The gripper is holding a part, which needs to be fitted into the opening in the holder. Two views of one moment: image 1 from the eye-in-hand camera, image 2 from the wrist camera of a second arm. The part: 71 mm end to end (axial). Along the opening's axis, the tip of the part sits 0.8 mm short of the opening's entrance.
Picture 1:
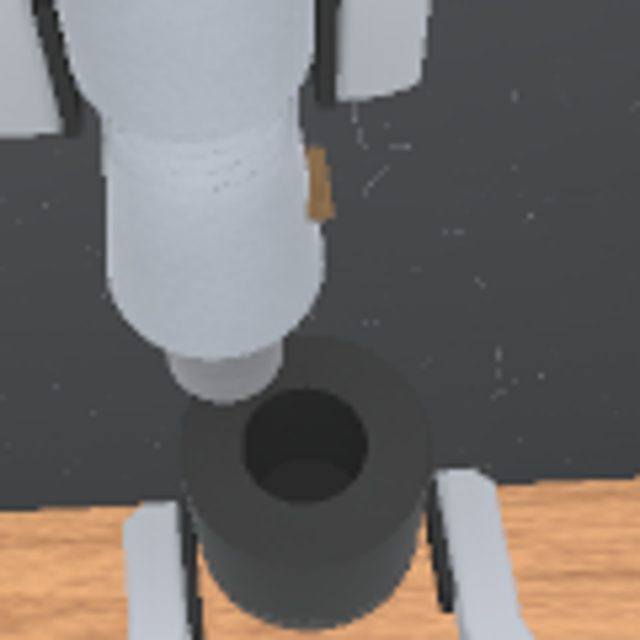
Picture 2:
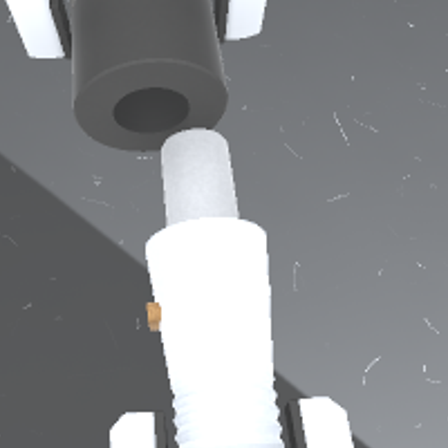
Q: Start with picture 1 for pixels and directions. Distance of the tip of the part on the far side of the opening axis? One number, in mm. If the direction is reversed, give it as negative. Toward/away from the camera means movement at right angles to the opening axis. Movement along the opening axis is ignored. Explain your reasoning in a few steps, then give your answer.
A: Picture 1: tip at (225, 351), opening at (304, 445)
Picture 2: tip at (193, 147), opening at (151, 111)
Let g be the gap along the axis, d the offset away from picture 1's camera, and s the offset to the right in picture 1
s ≈ -7.0 mm
In picture 1 it looks 10.0 mm out along the axis: 0.38 g + 0.92 d + 0.06 s = 10.0
In picture 2 it looks 7.1 mm out along the axis: 0.81 g + 0.58 d - 0.01 s = 7.1
Solving: g = 0.8 mm, d = 11.0 mm
Final answer: +11.0
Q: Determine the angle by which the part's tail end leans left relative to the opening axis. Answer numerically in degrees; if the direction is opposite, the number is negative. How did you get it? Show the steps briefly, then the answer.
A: Tip at (225, 351)
50 mm back along its center line: (192, 48)
If it were straight, that would be at (178, 40)
The difference has a component of 12.8 px right
At about 14.06 px/mm, that's 12.8 / 14.06 = 0.9 mm
Its tail end leans asin(0.9 / 50) = 1° that way, so its tip points left
Final answer: -1
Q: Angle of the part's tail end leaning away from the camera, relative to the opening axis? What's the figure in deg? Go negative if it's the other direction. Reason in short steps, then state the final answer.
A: If it were straight, the part would be seen about 27° from end-on
It's seen about 26° from end-on
Its tail end leans 27 - 26 = 1° toward the camera, so its tip points away from the camera
Final answer: -1
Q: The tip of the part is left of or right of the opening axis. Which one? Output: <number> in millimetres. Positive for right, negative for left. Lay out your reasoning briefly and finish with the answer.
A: Tip at (225, 351), opening at (304, 445)
Gap along the axis ≈ 0.8 mm
Pushed straight in, it lands at (225, 354)
Its miss has a component of 69.5 px left
Scale that way ≈ 9.86 px/mm
Offset = 69.5 / 9.86 = 7.0 mm
Final answer: -7.0
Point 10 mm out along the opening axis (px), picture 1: (302, 404)
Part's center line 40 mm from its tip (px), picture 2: (221, 376)
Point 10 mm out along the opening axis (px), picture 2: (156, 163)
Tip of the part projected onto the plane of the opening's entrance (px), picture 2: (193, 143)
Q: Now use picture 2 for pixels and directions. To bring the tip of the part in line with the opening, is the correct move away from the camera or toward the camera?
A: Toward
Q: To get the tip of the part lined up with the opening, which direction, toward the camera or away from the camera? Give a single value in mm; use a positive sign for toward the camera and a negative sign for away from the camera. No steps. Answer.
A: +11.3
